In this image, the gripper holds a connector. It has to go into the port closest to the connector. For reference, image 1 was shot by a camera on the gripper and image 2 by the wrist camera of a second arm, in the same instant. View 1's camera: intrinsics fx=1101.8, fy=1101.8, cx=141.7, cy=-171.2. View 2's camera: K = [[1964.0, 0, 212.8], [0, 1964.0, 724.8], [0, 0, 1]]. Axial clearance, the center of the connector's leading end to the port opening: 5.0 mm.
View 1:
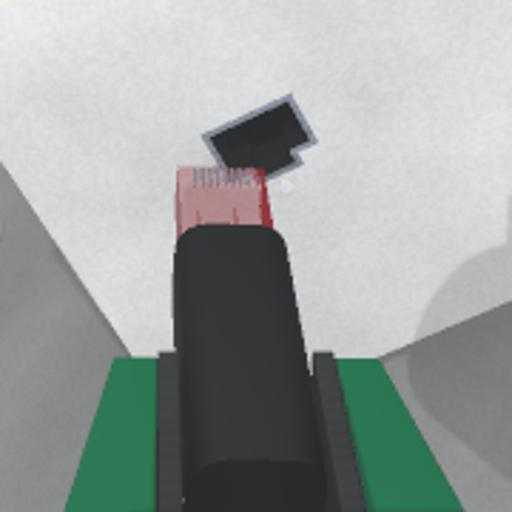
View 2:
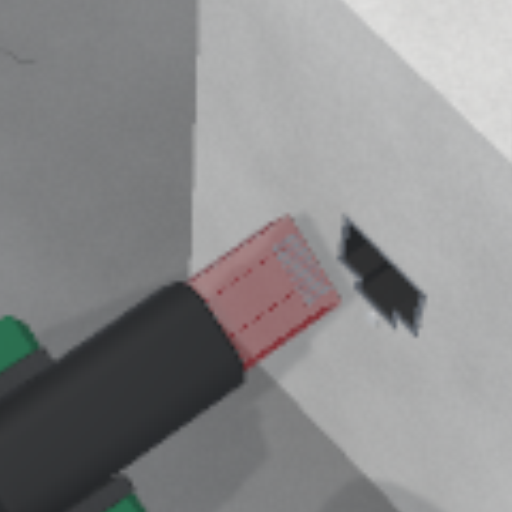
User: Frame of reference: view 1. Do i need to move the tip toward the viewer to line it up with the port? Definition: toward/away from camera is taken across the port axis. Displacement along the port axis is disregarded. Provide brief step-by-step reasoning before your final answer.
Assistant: View 1: tip at (218, 185), port at (259, 139)
View 2: tip at (307, 261), port at (381, 276)
Let g be the gap along the axis, d the offset away from view 1's camera, and s the offset to the right in view 1
s ≈ -6.6 mm
In view 1 it looks 5.0 mm out along the axis: 0.56 g + 0.83 d + 0.03 s = 5.0
In view 2 it looks 6.0 mm out along the axis: 0.9 g + 0.44 d - 0.03 s = 6.0
Solving: g = 5.1 mm, d = 2.9 mm
Answer: yes
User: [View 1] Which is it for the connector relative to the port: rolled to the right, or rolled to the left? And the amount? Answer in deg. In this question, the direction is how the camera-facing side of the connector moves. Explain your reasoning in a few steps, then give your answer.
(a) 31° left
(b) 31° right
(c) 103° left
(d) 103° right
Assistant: Across its tip, its midline runs from (175, 184) to (261, 186)
Matched to the port, that would run from (180, 201) to (256, 168)
So it's rolled about 31° to the right
Answer: b
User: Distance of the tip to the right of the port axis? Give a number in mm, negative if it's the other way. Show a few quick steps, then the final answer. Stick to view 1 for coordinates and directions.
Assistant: Tip at (218, 185), port at (259, 139)
Gap along the axis ≈ 5.0 mm
Pushed straight in, it lands at (215, 163)
Its miss has a component of 47.0 px to the left
Scale that way ≈ 7.17 px/mm
Offset = 47.0 / 7.17 = 6.6 mm
Answer: -6.6
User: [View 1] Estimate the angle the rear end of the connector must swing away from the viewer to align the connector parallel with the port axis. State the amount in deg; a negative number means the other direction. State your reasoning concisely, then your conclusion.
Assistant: If it were straight, the connector would be seen about 36° from end-on
It's seen about 40° from end-on
Its rear end leans 40 - 36 = 4° away from the viewer, so its tip points toward the viewer
Answer: -4
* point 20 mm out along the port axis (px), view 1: (277, 233)
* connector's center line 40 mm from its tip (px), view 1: (249, 450)
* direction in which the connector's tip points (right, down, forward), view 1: [-0.01, -0.38, 0.93]
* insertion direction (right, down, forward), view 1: [-0.01, -0.31, 0.95]
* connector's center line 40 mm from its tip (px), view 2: (28, 457)
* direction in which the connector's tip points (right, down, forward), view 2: [0.79, -0.59, 0.18]
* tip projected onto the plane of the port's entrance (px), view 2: (339, 238)
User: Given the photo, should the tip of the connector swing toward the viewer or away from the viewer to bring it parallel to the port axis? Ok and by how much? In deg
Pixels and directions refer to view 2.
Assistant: away, 5°
